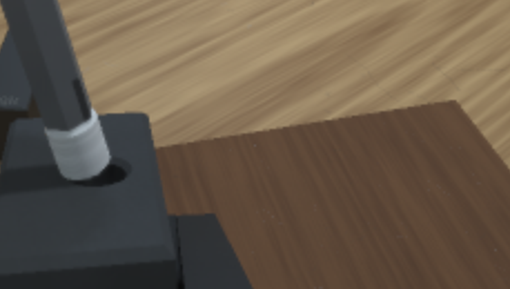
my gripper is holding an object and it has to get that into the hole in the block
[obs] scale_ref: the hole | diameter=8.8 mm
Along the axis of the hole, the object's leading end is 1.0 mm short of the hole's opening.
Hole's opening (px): [98, 170]
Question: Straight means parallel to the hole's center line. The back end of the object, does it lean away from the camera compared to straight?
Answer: No
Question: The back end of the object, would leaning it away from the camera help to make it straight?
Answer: Yes
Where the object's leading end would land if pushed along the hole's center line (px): [86, 173]
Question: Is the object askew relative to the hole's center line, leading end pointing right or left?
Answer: Right
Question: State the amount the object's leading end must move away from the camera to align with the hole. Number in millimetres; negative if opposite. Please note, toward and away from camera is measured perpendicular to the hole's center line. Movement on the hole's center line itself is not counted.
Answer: 1
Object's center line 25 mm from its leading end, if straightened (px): [77, 14]
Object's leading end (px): [86, 167]
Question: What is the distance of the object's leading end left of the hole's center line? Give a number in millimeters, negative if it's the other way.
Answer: 2
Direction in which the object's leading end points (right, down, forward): [0.19, 0.85, 0.49]
